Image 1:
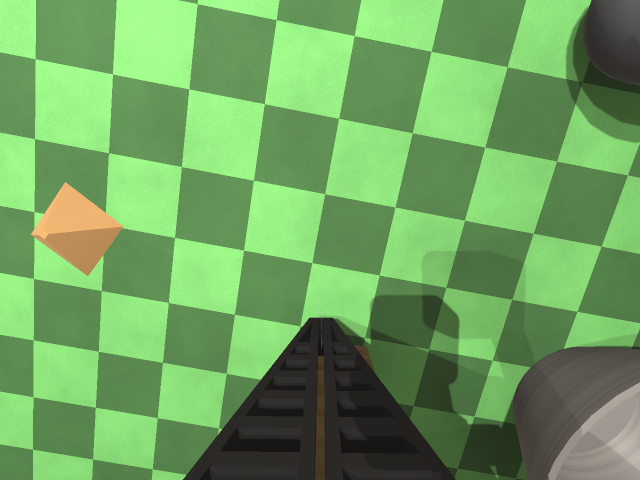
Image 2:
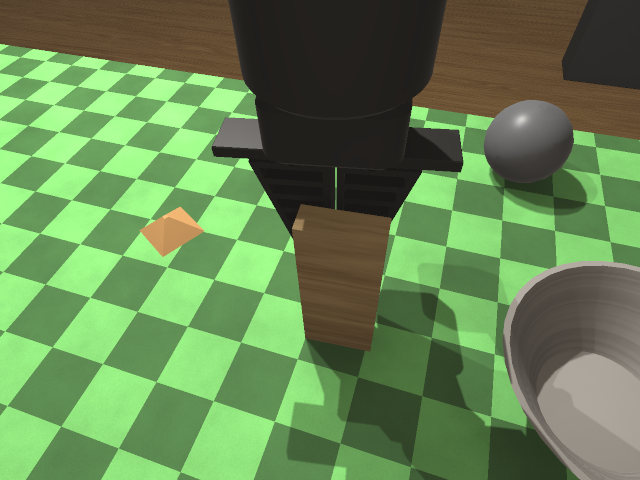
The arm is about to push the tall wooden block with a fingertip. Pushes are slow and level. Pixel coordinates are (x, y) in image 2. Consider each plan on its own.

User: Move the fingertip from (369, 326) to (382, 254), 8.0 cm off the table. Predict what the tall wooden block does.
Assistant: It starts to tip over.

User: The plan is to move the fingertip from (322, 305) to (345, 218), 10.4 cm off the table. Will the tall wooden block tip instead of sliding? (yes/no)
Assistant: yes
